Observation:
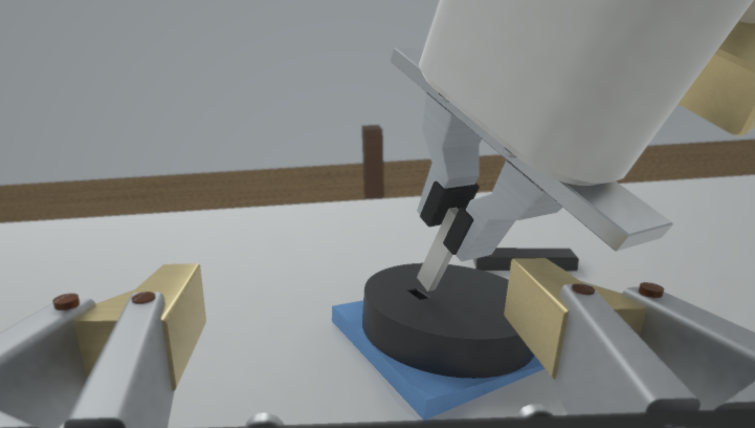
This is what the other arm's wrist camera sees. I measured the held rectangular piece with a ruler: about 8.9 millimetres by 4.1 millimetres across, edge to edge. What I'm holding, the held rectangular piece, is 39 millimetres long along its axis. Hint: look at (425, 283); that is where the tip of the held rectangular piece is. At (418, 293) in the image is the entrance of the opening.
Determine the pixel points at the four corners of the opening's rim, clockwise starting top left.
(407, 290), (416, 288), (429, 297), (420, 299)
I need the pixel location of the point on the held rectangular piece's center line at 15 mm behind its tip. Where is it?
(437, 259)
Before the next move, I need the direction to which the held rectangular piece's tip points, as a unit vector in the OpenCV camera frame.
[-0.22, 0.73, 0.64]
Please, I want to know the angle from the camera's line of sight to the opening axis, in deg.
66
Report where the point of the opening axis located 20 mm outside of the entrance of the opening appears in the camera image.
(423, 251)
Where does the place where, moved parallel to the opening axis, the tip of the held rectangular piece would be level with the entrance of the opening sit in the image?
(424, 294)
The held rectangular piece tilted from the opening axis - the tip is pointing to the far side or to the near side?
Far side
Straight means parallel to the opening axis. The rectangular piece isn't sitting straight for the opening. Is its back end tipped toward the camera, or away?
Toward
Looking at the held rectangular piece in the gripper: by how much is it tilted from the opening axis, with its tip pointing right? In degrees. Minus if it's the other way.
-14
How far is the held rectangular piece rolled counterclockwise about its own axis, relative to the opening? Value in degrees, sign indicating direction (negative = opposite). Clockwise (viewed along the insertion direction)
5
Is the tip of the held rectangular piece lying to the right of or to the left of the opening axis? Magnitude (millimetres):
2.7 mm right
